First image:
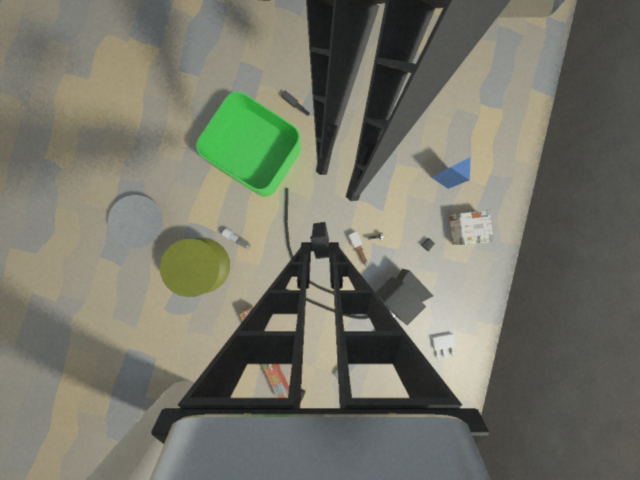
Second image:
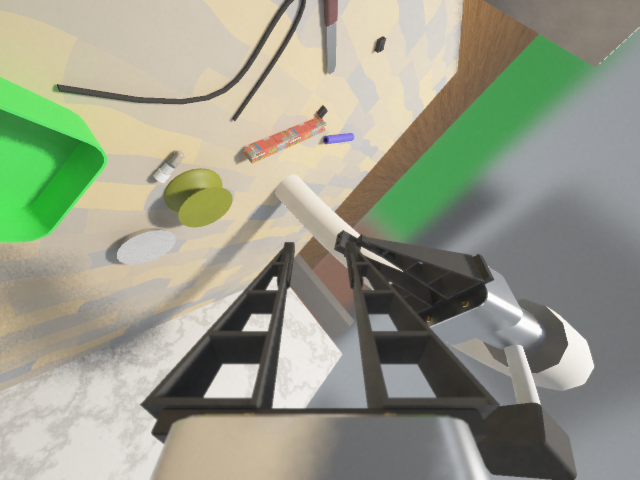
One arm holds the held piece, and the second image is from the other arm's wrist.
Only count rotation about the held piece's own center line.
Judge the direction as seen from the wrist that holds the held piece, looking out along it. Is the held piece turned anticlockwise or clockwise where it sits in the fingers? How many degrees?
Anticlockwise, 11 degrees
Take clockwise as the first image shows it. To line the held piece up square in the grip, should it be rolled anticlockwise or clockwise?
Clockwise
